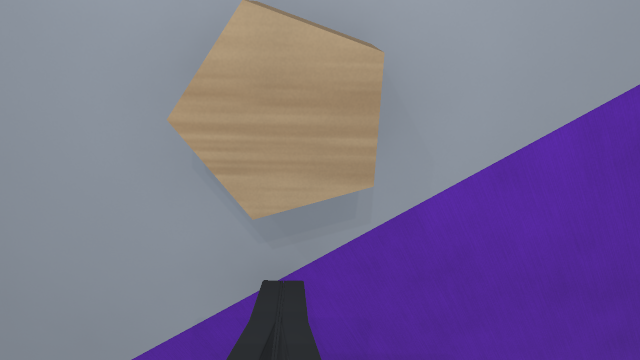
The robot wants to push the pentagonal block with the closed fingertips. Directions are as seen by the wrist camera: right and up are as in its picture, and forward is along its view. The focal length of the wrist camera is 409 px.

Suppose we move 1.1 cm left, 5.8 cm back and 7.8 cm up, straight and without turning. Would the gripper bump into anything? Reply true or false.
true

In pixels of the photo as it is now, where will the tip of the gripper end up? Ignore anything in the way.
(215, 53)

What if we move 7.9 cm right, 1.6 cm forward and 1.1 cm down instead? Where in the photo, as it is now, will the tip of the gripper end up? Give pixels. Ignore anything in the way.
(472, 319)

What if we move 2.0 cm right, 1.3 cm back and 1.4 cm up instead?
(336, 276)

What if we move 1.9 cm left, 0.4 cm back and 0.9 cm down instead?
(231, 330)
